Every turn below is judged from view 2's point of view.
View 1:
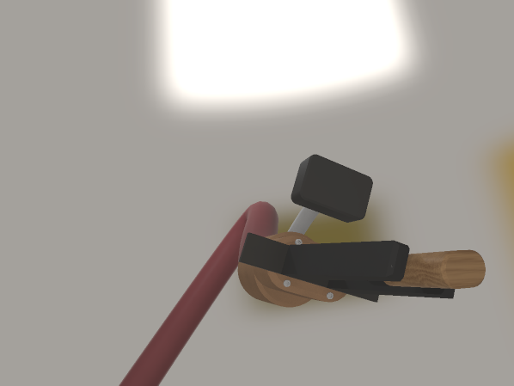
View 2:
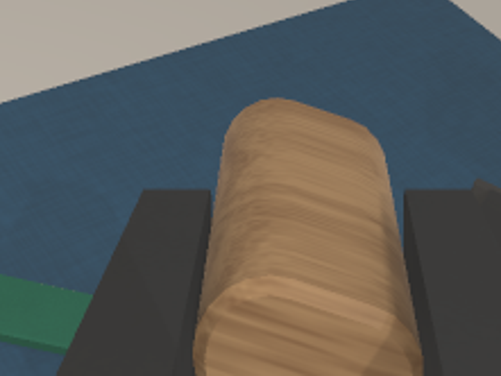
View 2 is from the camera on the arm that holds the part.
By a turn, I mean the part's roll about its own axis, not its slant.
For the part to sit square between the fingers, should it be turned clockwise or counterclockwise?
Counterclockwise
